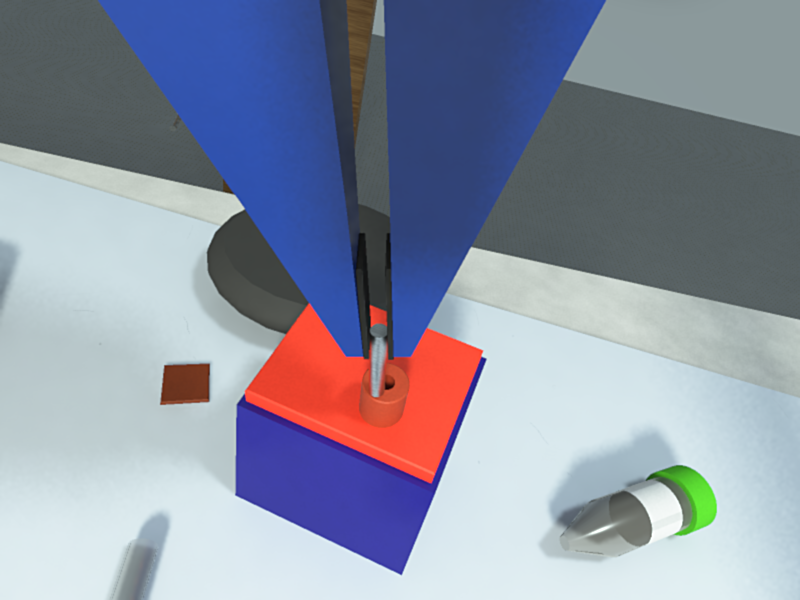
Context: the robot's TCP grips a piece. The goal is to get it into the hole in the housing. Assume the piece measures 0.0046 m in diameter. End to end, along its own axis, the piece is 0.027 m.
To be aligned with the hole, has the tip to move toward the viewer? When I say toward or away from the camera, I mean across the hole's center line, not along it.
no

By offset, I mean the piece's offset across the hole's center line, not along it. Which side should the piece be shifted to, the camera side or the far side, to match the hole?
The far side, 3.8 mm.

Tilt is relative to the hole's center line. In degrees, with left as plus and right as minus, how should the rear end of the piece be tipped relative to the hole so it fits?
-4°

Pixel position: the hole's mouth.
(386, 382)

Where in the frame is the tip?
(376, 390)

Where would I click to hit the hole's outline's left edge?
(376, 380)

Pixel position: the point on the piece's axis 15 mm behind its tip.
(378, 359)

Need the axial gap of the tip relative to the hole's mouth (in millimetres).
0.9 mm

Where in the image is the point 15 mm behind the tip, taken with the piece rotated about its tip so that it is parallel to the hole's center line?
(381, 359)

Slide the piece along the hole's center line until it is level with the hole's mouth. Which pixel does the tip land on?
(376, 391)

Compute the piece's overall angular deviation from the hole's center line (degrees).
4°
